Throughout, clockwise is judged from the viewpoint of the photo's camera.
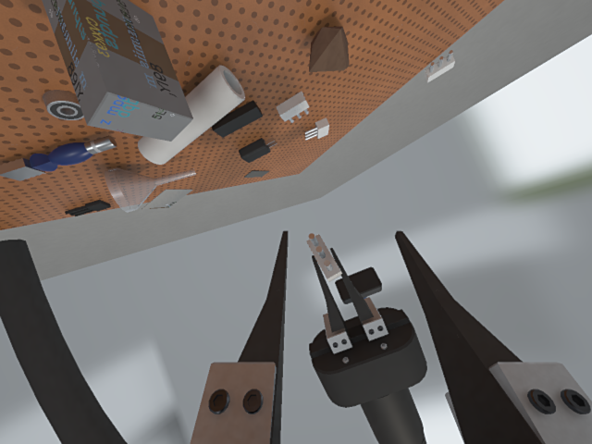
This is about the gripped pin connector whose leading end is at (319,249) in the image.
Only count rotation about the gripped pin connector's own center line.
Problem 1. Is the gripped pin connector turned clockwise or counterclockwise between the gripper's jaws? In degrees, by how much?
Counterclockwise, 8°
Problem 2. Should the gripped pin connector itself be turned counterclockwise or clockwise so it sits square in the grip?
Clockwise
